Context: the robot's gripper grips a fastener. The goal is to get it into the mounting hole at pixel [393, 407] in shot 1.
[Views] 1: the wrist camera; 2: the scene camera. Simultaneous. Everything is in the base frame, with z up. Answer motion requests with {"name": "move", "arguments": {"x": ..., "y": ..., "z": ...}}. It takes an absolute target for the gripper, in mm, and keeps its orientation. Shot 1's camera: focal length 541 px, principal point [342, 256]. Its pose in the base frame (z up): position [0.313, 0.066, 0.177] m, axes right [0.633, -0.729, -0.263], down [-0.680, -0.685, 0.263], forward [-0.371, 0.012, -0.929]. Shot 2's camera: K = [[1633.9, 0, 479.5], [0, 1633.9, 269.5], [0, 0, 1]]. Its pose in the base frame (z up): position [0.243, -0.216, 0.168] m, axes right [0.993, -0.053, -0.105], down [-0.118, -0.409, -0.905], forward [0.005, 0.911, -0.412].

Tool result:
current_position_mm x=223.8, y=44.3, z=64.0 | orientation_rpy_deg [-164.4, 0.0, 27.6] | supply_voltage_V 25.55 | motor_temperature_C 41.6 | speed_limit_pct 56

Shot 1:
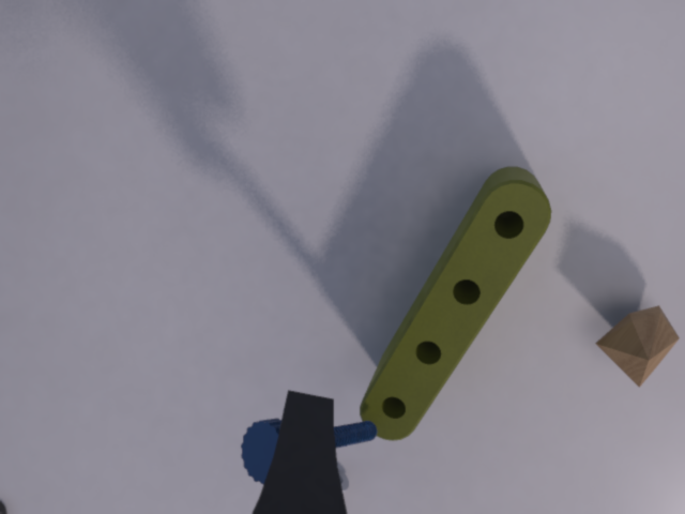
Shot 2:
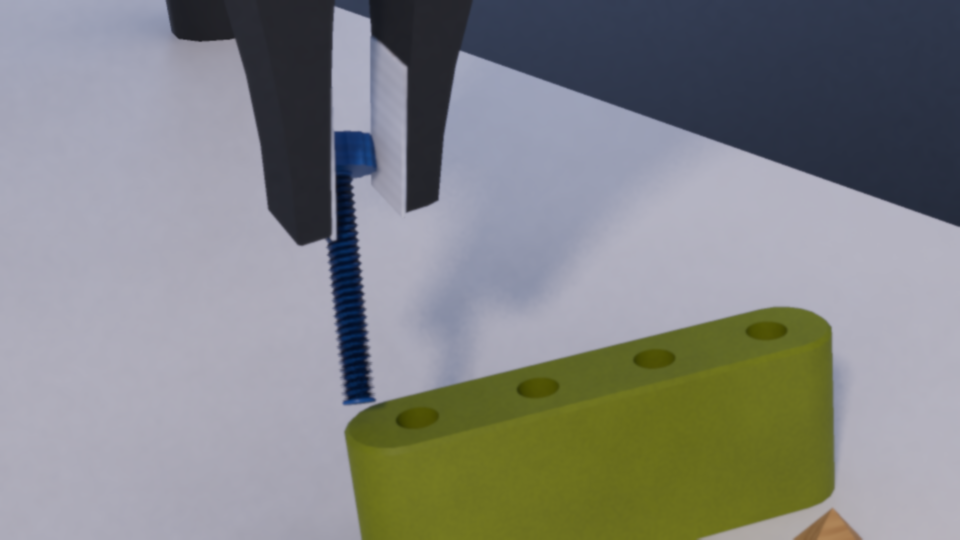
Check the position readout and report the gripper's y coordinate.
44.3 mm
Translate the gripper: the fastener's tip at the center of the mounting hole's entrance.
{"name": "move", "arguments": {"x": 233.1, "y": 43.7, "z": 60.3}}
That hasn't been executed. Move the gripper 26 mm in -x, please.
{"name": "move", "arguments": {"x": 197.8, "y": 44.3, "z": 64.0}}
